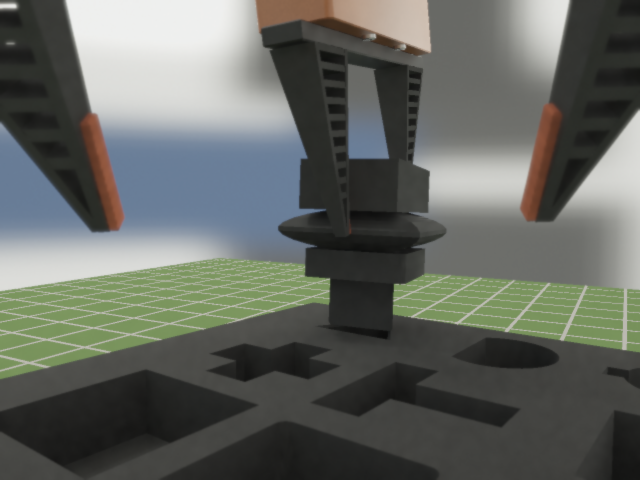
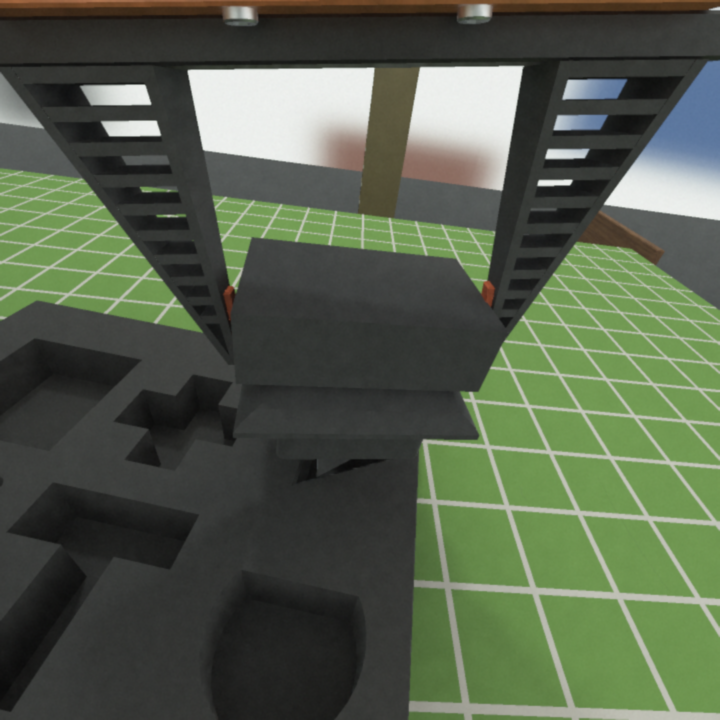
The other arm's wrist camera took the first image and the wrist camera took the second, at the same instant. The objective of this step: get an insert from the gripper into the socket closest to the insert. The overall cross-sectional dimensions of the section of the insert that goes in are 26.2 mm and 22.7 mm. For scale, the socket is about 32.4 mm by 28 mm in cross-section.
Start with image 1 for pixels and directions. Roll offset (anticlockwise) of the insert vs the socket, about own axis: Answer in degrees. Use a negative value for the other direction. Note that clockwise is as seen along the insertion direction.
16
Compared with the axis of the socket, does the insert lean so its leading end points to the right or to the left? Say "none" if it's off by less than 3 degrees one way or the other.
none
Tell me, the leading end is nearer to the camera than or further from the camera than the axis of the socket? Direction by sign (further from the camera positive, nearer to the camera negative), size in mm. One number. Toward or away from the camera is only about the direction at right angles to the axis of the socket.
0
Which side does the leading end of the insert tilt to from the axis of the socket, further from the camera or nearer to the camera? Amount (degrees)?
Nearer, 2 degrees
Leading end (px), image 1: x=365, y=324
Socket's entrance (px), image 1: x=364, y=327
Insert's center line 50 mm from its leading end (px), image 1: x=369, y=201
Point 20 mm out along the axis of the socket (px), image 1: x=365, y=278
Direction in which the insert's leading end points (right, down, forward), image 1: [-0.03, 1.00, 0.03]
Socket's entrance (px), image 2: x=335, y=447
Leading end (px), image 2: x=336, y=445
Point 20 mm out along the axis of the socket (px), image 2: x=340, y=408
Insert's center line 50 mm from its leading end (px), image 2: x=358, y=329
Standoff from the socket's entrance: 1 mm
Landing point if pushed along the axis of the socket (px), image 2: x=336, y=447
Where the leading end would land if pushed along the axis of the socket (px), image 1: x=365, y=327
